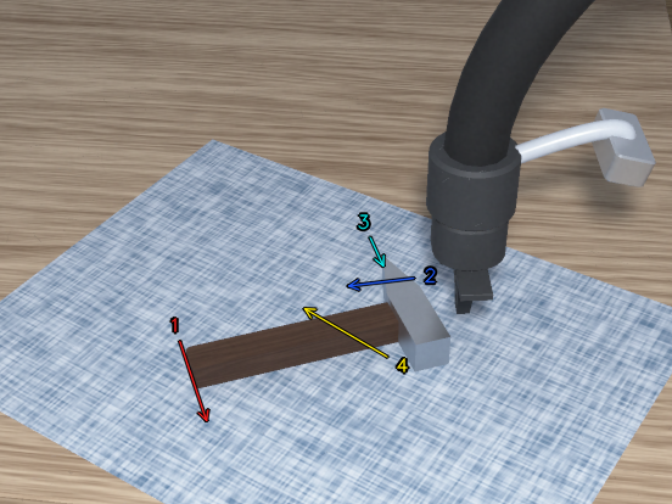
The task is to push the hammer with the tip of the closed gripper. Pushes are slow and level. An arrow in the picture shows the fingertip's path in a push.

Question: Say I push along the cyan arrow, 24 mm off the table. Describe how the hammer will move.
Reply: It slides along with almost no turn.
